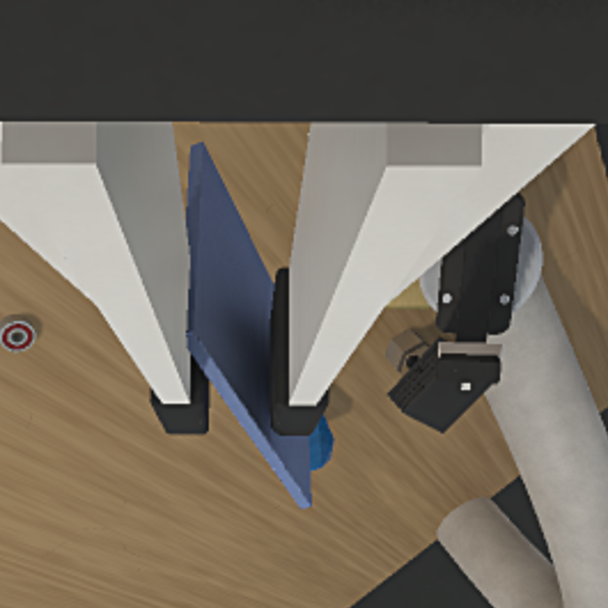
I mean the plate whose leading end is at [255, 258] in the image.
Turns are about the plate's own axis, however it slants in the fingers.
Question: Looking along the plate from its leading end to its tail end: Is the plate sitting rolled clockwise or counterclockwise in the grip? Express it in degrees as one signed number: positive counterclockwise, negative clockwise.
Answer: -23
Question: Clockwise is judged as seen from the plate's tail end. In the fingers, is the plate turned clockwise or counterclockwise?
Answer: Counterclockwise
